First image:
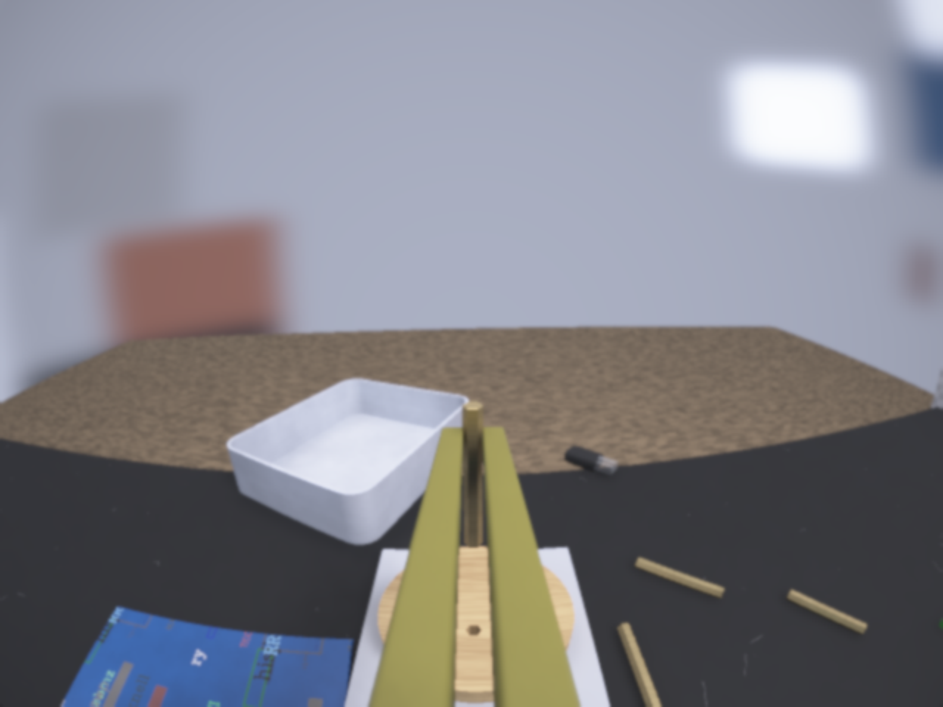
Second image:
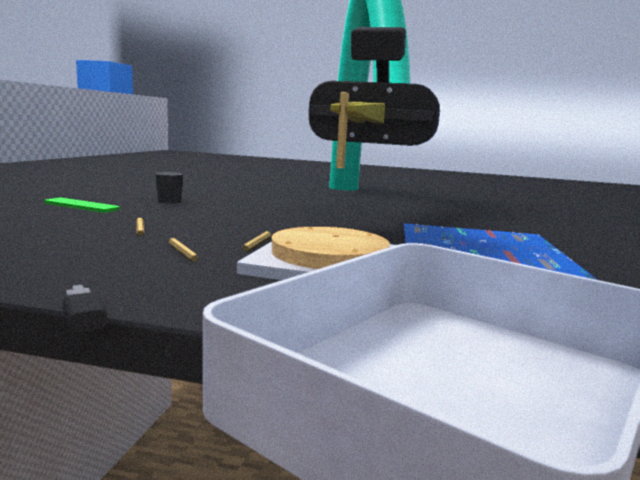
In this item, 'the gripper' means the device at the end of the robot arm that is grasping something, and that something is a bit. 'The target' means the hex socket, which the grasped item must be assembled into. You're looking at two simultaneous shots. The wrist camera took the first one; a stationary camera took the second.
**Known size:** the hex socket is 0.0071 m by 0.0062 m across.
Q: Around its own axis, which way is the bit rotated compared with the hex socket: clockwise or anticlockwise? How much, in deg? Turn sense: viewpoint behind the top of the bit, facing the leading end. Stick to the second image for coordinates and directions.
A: Unclear from this view: somewhere between 21° clockwise and 10° anticlockwise. A closer look or another angle would help.
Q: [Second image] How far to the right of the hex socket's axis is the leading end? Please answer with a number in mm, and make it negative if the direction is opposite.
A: 0
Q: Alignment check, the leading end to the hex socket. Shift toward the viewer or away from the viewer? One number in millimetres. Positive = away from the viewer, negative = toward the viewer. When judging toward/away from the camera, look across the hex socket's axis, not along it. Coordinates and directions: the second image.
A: 0
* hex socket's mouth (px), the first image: [473, 630]
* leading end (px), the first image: [473, 543]
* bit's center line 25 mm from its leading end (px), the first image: [473, 489]
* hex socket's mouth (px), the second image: [336, 236]
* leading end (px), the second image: [340, 167]
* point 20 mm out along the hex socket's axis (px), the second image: [337, 211]
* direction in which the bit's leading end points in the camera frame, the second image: [-0.06, 0.97, 0.23]
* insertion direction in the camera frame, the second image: [-0.06, 0.97, 0.23]
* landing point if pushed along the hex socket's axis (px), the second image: [335, 236]
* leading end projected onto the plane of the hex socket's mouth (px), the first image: [474, 629]
